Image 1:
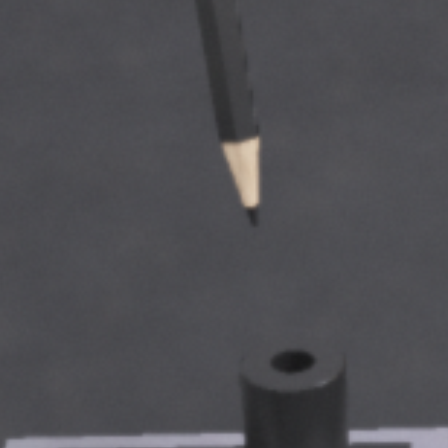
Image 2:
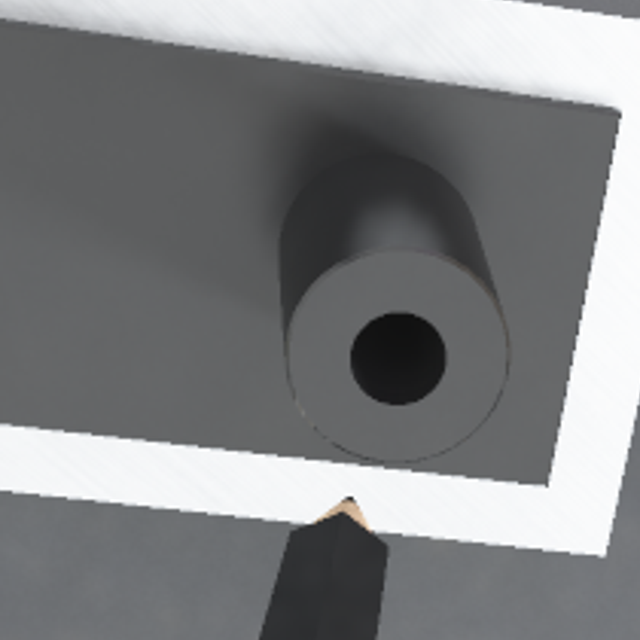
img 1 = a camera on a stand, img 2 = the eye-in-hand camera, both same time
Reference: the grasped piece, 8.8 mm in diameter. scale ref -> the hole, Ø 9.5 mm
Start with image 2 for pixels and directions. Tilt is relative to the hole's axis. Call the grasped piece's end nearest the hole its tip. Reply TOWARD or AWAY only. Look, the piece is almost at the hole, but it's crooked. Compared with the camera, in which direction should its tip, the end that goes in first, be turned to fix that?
TOWARD

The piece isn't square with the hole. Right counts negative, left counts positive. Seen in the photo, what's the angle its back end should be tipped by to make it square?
-4°

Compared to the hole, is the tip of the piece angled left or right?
Right.

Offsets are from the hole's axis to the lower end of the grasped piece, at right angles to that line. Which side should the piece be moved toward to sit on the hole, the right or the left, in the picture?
right

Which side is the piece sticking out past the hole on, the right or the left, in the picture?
left
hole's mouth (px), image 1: [292, 361]
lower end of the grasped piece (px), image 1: [254, 226]
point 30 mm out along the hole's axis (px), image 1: [286, 232]
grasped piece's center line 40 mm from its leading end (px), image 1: [222, 35]
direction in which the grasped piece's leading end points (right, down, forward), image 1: [0.14, 0.97, 0.21]
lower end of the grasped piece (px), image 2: [349, 501]
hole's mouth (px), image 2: [398, 359]
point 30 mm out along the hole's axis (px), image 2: [421, 486]
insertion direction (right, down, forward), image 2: [-0.09, -0.56, 0.82]
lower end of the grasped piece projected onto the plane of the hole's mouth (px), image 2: [334, 363]
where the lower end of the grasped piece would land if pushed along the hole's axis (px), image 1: [262, 365]

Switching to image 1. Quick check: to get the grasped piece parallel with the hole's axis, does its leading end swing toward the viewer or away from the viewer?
away
